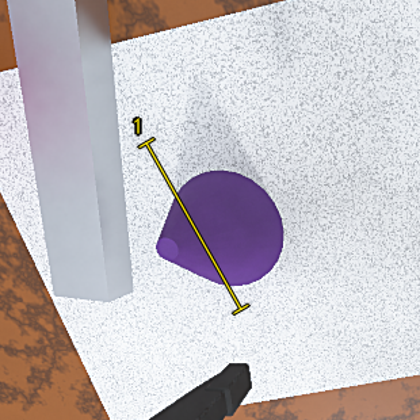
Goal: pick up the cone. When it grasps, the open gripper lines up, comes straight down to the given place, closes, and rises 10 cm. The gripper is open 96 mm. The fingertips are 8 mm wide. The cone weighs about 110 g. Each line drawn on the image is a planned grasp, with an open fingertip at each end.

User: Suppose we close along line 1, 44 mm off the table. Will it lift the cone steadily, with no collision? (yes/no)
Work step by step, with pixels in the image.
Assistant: Open fingertips: (146, 143) and (241, 309)
Way in: clear.
The fingers overlap it by 30 mm from their tips.
Width at the pads: 35 mm
Once gripped, the pads press on it about 25° from head-on.
Weight: about 110 g
Center of mass: (213, 235), 3 mm horizontally from the middle of where it's gripped
The pads can hold that.
Answer: yes
